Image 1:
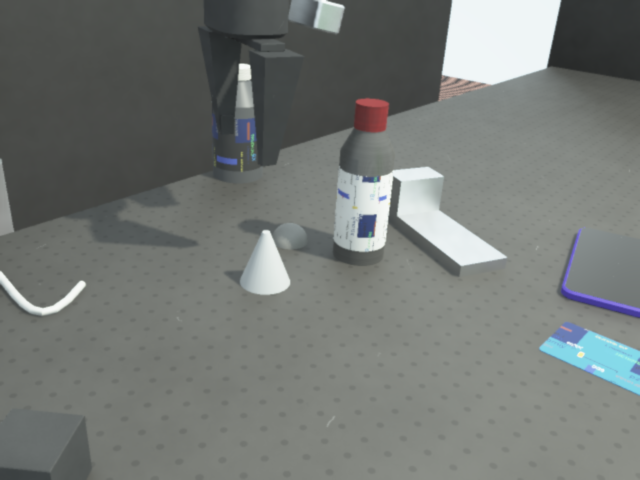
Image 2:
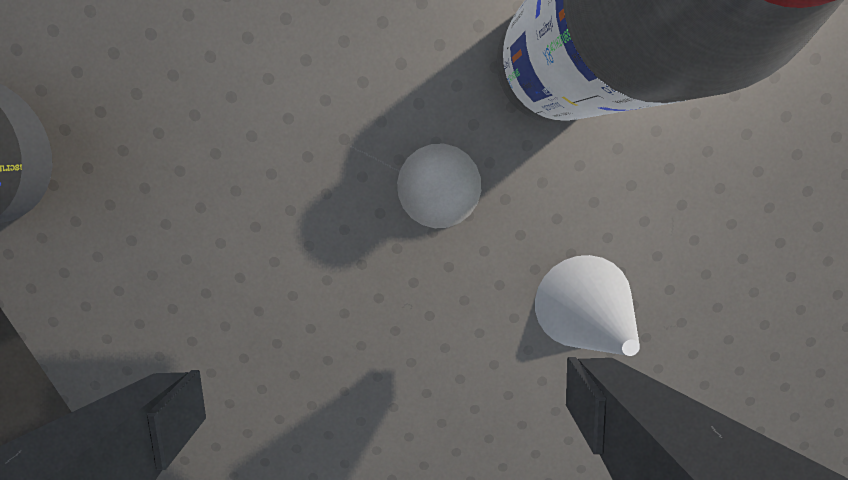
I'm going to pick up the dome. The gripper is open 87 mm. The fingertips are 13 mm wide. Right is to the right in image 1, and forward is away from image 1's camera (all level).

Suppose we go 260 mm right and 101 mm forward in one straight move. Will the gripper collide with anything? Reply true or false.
true
